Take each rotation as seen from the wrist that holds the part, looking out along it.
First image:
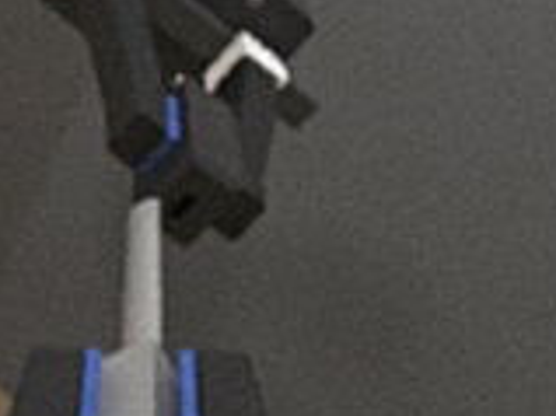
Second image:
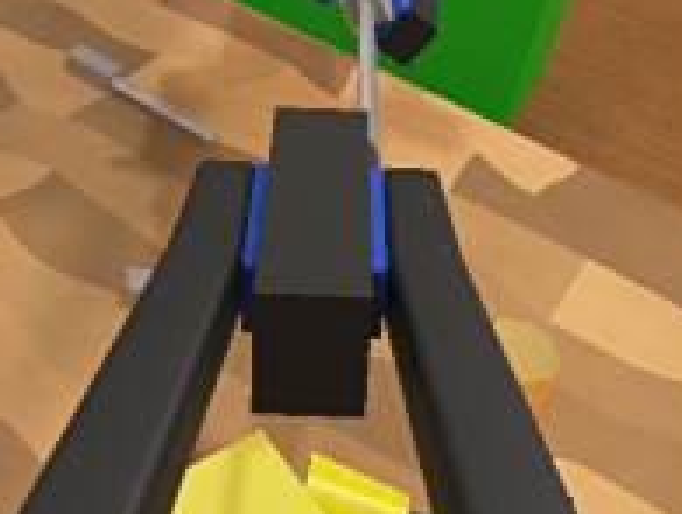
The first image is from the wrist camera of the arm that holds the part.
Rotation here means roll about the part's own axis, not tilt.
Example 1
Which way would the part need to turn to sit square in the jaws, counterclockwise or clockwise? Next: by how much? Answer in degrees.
clockwise, 29°
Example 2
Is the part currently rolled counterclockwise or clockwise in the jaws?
counterclockwise
